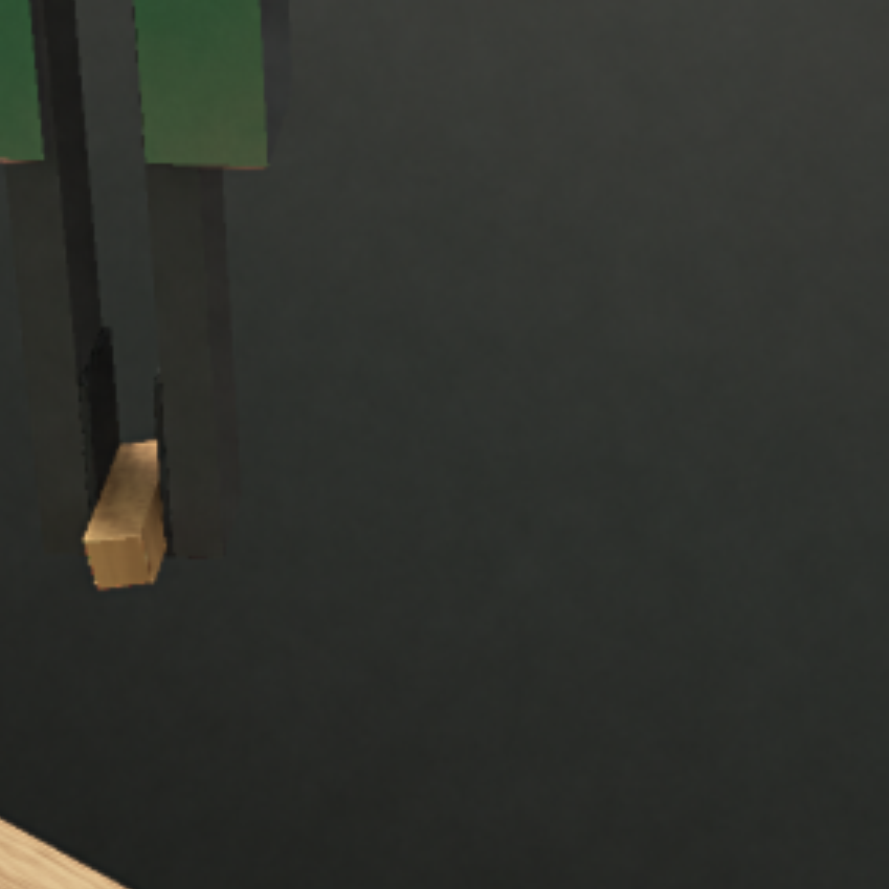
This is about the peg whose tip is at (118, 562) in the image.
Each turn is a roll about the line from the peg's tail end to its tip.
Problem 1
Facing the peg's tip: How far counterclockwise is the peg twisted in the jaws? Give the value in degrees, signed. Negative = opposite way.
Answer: 10
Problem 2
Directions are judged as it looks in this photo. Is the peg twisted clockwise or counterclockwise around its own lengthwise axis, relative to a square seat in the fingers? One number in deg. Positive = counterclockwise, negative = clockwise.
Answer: 10
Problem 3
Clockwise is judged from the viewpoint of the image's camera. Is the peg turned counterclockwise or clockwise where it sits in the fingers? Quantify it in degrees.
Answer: Counterclockwise, 10°
